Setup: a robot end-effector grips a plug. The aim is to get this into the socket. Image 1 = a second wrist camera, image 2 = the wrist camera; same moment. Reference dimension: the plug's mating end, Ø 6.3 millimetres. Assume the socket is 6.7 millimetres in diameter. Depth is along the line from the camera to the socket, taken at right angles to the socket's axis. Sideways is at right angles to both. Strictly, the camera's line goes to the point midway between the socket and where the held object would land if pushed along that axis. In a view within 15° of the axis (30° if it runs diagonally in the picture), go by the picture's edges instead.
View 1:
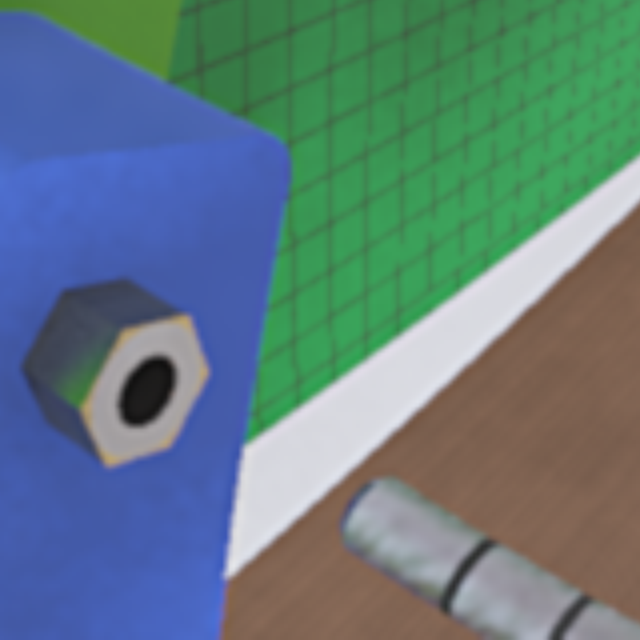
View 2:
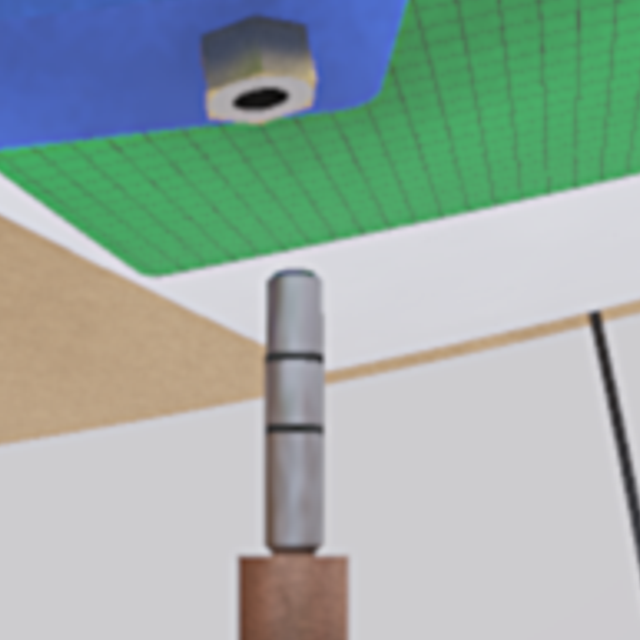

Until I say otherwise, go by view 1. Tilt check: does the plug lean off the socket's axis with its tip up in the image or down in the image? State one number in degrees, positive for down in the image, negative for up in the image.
-5
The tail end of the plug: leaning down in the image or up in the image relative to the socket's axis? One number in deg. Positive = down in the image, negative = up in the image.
5
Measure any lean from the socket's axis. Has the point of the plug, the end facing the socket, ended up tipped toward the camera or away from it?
Toward the camera
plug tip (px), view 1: [359, 506]
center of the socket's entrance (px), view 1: [147, 391]
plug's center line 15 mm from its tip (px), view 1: [541, 620]
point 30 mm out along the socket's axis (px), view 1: [468, 576]
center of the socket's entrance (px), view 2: [261, 99]
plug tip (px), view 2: [294, 273]
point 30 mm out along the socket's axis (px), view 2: [300, 358]
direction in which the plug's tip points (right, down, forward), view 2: [0.01, -0.94, 0.35]
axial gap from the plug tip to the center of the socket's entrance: 21 mm
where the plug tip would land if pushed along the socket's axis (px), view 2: [267, 99]
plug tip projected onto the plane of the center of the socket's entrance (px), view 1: [151, 381]
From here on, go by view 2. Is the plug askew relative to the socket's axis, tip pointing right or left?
right
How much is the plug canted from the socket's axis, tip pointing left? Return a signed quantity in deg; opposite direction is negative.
-9
